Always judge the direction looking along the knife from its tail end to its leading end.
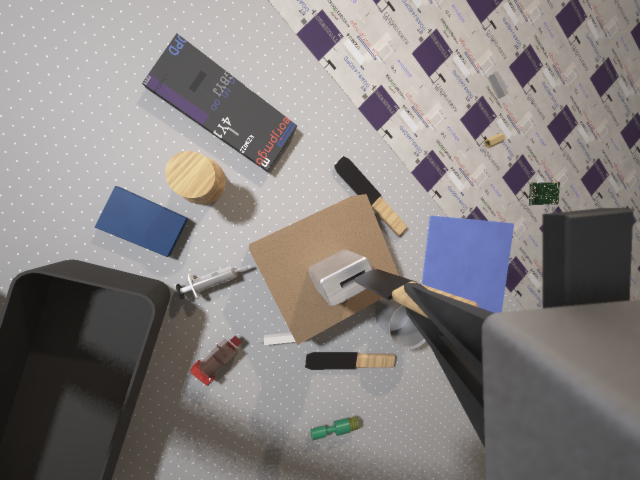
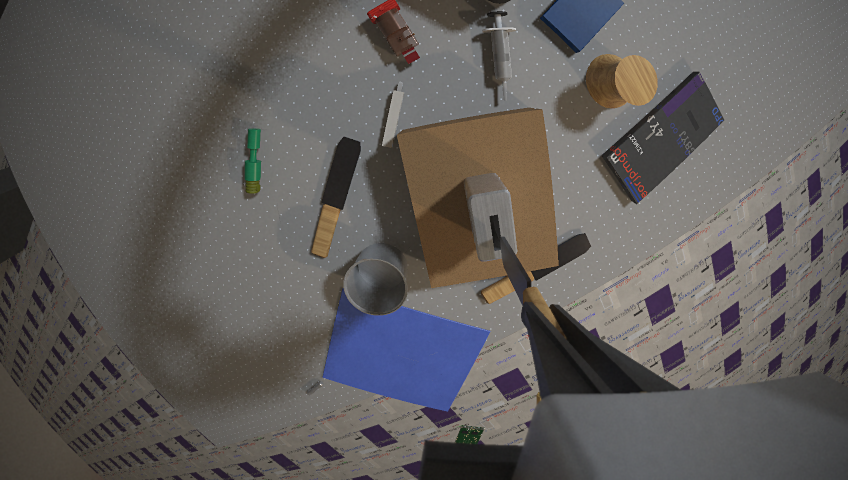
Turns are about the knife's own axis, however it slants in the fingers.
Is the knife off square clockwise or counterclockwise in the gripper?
counterclockwise
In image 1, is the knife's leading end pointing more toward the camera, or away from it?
away
